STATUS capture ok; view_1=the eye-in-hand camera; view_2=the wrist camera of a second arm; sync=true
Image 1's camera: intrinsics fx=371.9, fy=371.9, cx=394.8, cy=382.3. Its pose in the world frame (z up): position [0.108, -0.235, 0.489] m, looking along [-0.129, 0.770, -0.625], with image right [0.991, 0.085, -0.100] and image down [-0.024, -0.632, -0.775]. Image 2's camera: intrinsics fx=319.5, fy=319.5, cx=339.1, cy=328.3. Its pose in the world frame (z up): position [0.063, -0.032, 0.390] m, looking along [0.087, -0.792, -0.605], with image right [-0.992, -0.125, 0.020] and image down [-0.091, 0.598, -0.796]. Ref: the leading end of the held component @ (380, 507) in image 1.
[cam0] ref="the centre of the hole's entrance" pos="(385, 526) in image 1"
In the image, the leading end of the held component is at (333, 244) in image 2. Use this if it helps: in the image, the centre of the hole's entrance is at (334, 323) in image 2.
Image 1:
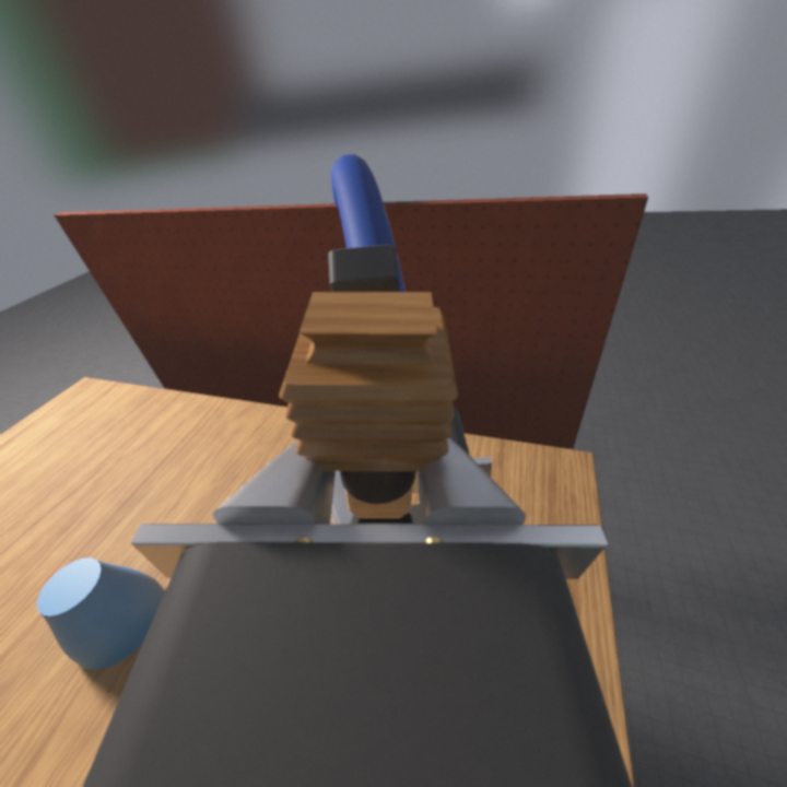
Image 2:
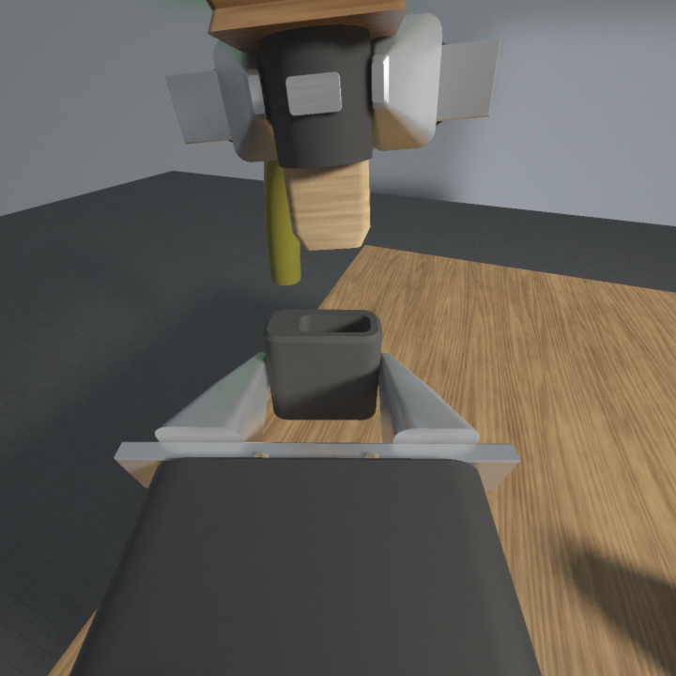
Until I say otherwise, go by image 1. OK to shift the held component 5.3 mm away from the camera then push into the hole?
Not yet. Swing the held component's back end 5° left, pivoting on its leading end. Roll it 2° counterclockwise, as seen from its back end. Then make that move, and slide it straight in.
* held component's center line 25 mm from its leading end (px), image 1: (378, 475)
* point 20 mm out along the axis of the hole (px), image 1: (381, 507)
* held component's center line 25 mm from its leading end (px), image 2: (326, 169)
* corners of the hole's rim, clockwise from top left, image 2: (301, 314), (369, 314), (371, 332), (297, 332)
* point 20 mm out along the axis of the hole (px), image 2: (334, 276)
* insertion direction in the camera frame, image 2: [0.00, 0.85, 0.52]
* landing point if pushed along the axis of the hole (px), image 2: (333, 316)
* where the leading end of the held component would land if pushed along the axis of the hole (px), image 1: (386, 536)
